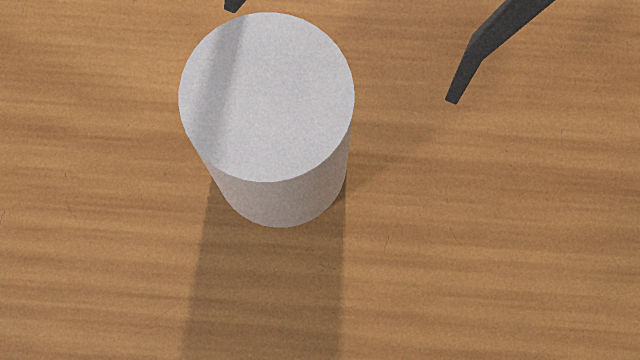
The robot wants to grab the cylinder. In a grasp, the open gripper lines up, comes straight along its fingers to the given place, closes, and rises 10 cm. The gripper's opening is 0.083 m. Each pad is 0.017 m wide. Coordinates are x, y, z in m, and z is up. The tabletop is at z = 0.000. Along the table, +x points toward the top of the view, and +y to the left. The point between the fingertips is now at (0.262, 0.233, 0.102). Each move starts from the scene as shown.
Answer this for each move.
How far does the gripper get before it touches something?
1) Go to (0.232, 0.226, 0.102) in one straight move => About 0.006 m
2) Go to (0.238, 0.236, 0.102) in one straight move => About 0.006 m
